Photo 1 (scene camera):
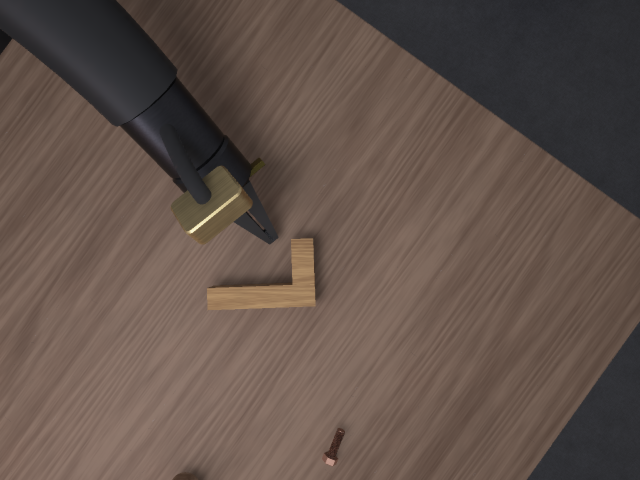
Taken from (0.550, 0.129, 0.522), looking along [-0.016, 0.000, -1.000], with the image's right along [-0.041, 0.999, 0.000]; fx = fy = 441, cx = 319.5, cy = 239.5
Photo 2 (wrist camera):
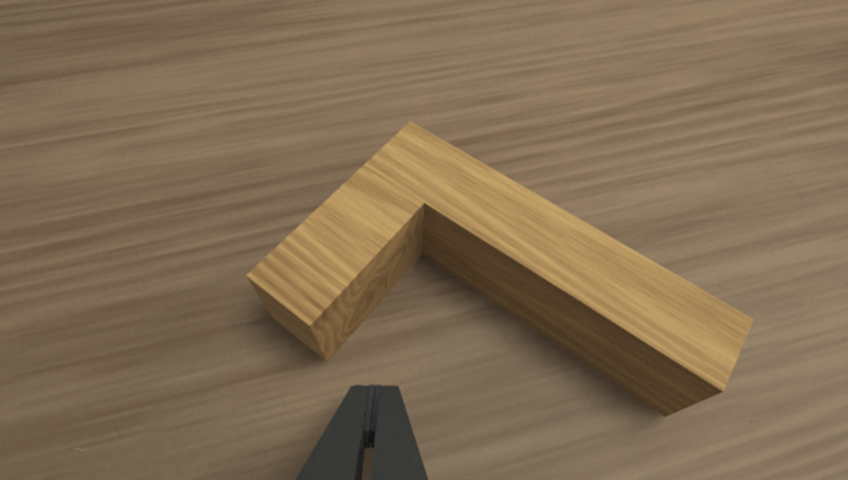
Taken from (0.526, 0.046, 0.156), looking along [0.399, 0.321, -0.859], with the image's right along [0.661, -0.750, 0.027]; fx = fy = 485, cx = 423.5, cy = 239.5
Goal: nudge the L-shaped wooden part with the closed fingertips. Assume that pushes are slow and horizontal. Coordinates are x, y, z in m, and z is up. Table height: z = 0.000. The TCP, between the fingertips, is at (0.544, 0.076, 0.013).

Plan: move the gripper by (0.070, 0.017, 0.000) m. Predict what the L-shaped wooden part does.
It slides, and turns clockwise by about 15° (seen from above).
